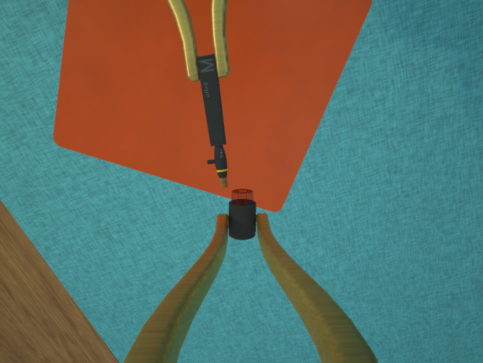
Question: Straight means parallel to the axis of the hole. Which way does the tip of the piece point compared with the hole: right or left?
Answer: Right

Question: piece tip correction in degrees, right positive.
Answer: -7.6

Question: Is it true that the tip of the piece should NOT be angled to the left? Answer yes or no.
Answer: no

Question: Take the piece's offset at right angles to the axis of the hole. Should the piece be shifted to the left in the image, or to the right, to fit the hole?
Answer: It should be shifted to the right.

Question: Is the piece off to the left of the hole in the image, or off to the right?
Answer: It's off to the left.
